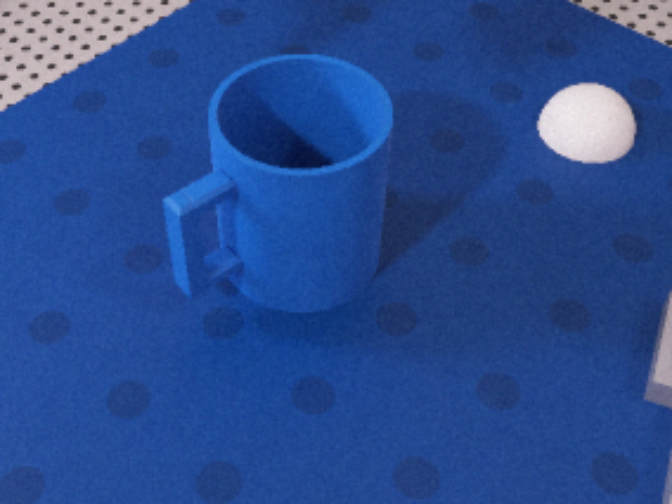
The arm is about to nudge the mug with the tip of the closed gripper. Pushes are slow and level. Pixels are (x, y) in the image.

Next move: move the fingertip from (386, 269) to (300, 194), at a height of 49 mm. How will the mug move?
It slides along with almost no turn.
